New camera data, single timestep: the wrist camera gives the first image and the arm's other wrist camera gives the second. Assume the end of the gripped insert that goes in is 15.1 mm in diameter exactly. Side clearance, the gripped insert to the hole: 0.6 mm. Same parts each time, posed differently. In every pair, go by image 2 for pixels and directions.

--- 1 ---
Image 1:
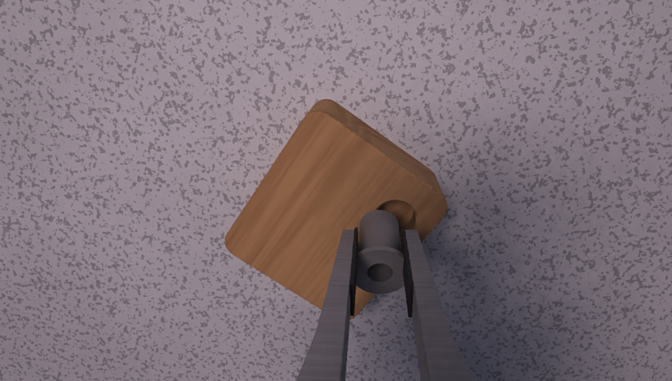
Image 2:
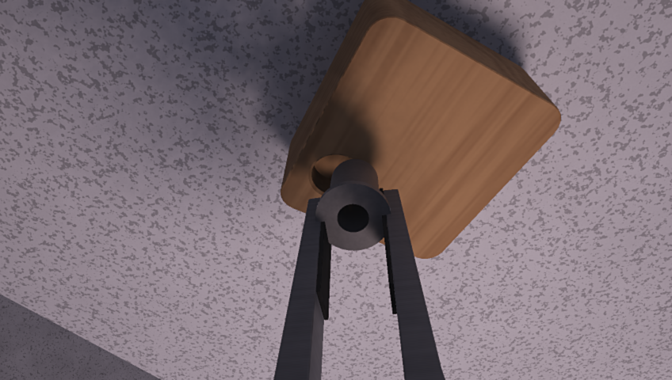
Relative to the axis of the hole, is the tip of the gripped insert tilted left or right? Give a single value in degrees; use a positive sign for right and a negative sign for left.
2

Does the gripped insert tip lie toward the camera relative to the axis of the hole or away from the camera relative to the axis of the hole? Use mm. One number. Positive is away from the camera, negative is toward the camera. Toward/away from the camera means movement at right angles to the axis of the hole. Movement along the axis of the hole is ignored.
-1

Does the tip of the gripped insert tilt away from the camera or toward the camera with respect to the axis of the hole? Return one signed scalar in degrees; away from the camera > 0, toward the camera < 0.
12
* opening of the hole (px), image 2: x=335, y=177
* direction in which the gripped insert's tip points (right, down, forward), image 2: [0.05, -0.42, 0.91]

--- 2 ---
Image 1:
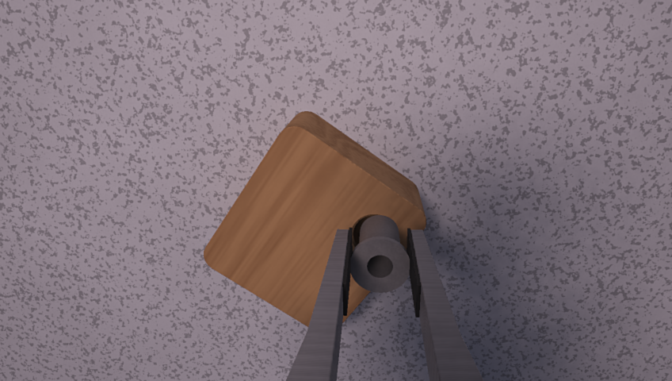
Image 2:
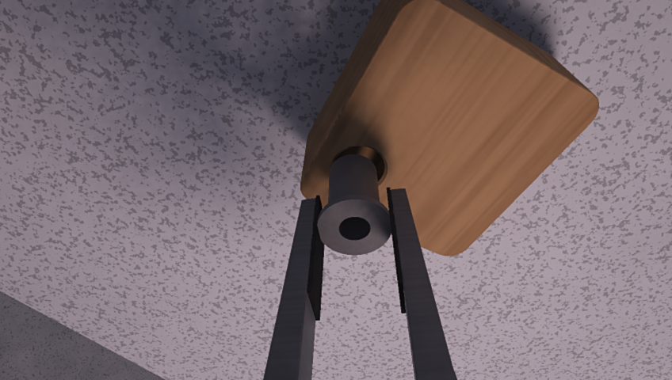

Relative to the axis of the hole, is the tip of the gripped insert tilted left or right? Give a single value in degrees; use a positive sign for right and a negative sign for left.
0

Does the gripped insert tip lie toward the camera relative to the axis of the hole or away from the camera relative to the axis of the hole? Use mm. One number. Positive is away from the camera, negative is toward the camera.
1

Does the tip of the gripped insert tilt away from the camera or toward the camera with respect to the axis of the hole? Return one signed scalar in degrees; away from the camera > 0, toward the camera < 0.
0
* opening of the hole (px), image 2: x=359, y=169
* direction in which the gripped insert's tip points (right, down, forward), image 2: [0.01, -0.61, 0.79]

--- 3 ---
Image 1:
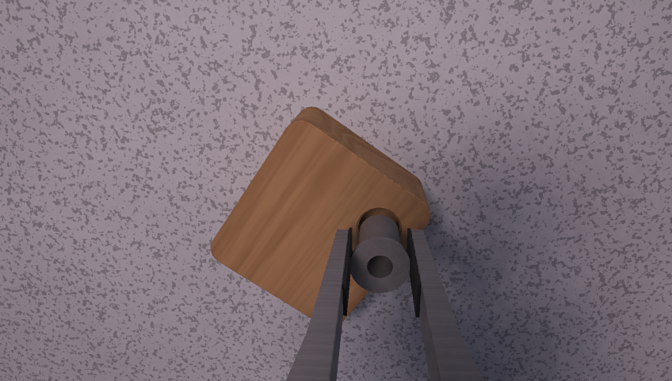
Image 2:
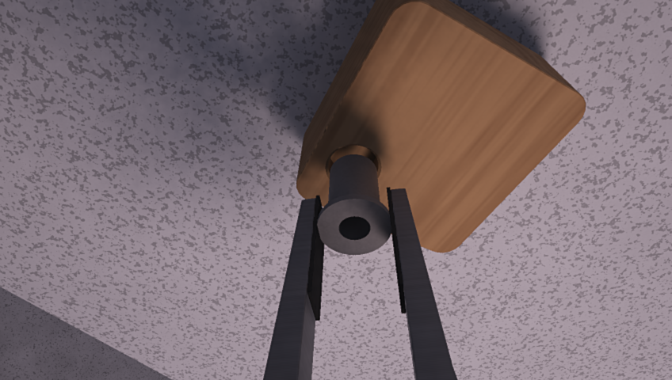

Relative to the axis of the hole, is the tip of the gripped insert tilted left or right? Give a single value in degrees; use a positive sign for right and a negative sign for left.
0

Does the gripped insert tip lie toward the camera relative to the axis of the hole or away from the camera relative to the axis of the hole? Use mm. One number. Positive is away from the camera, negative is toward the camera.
0

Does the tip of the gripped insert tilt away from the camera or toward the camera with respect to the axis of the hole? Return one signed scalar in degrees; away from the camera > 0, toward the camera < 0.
0
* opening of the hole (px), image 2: x=353, y=168
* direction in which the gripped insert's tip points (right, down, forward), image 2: [0.01, -0.61, 0.80]

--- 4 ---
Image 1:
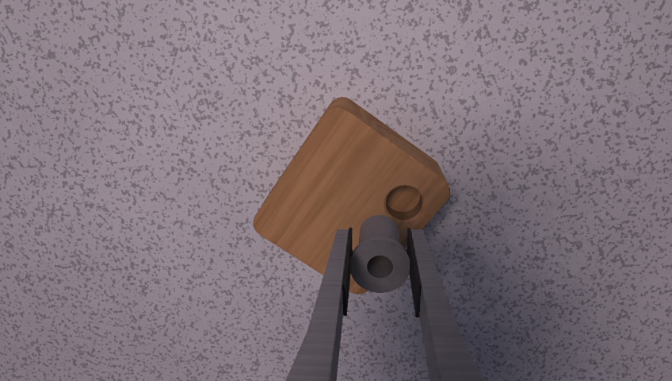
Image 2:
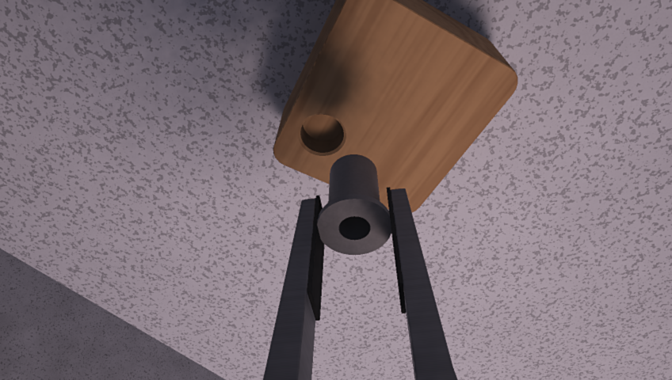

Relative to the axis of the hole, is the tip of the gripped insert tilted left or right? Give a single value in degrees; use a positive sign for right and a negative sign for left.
0

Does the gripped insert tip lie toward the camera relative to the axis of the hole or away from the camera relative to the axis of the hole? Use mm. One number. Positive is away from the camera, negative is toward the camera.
-3

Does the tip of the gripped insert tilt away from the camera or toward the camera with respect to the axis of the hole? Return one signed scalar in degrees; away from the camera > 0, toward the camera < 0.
0
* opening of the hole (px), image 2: x=322, y=135
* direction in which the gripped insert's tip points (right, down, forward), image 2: [0.01, -0.61, 0.80]
